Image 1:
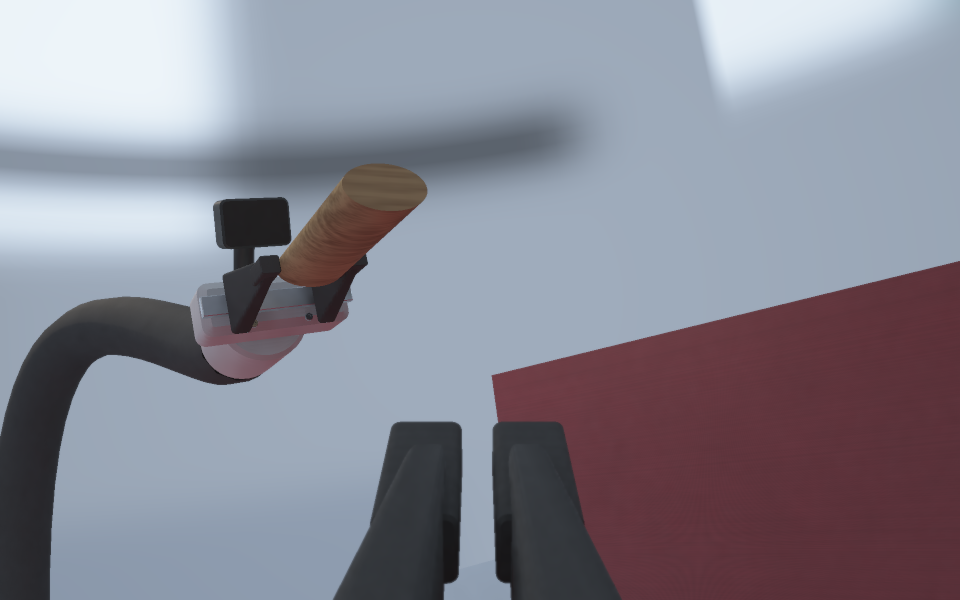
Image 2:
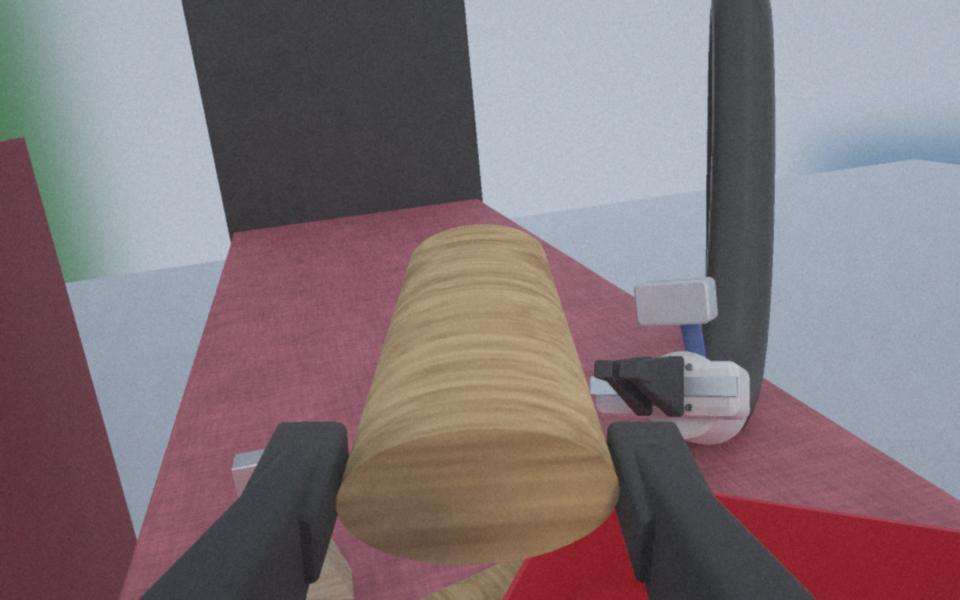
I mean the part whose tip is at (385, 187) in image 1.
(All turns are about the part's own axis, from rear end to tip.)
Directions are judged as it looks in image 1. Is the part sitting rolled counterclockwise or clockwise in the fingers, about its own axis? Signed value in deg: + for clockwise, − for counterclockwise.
5
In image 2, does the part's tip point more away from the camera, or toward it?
Away
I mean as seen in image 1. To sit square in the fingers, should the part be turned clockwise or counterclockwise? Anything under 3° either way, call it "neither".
Counterclockwise
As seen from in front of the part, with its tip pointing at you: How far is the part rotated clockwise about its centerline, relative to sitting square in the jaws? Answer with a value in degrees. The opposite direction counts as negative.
5
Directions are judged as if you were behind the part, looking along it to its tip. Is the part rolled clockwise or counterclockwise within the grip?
Counterclockwise
